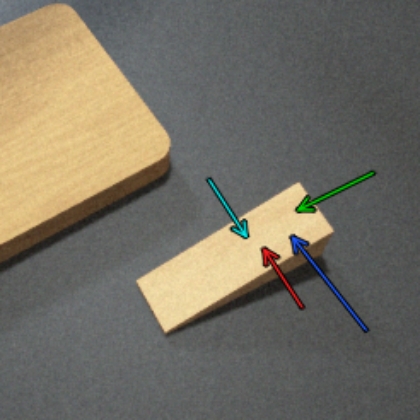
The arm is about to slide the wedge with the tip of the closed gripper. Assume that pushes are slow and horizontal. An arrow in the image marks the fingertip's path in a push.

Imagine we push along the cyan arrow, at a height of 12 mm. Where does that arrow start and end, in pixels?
From (209, 179) to (246, 236)

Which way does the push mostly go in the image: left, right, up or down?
down

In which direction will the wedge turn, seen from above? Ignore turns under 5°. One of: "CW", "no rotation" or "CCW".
no rotation
